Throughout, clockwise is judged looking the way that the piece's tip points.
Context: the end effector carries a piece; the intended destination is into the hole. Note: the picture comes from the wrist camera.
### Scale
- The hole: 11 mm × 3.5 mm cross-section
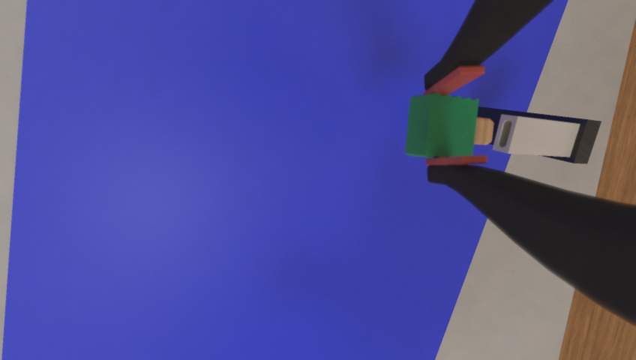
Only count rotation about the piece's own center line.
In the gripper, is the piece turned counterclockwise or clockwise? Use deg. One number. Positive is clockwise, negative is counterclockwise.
+6
